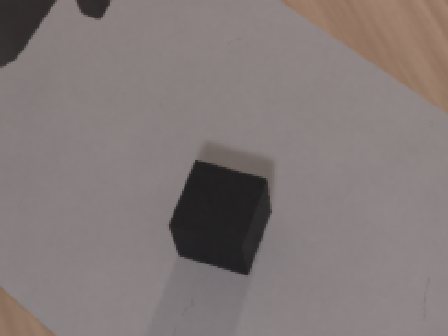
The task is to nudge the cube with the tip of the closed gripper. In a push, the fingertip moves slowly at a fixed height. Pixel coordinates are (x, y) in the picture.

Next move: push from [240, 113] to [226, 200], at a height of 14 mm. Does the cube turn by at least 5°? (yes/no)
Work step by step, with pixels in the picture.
In the picture, it goes mostly down.
The center of mass is at [222, 218].
The push's line passes through the center of mass.
Pushing down, through the center of mass, slides it with almost no turn.
Answer: no
